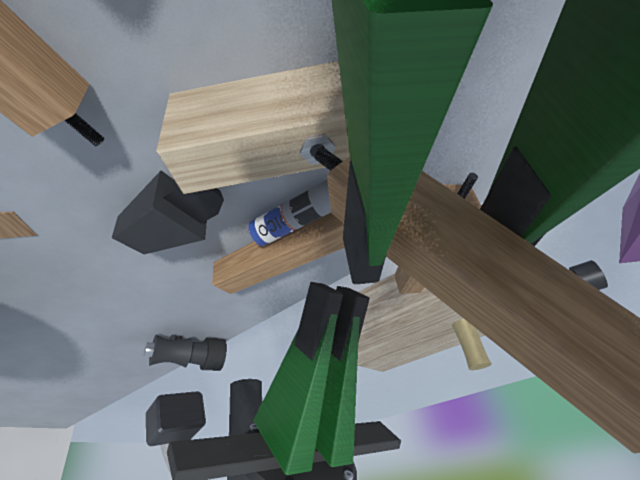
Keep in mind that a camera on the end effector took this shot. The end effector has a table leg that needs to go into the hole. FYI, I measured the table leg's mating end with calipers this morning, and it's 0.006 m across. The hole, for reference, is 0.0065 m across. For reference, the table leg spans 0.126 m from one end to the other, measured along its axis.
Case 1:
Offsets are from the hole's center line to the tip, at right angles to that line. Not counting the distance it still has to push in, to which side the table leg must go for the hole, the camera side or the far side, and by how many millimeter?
To the far side, 1.2 mm.
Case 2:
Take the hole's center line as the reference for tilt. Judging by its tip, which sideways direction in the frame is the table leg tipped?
Left
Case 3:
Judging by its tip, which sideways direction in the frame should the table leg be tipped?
Right
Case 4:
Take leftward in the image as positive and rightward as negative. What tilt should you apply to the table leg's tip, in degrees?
-33.9°
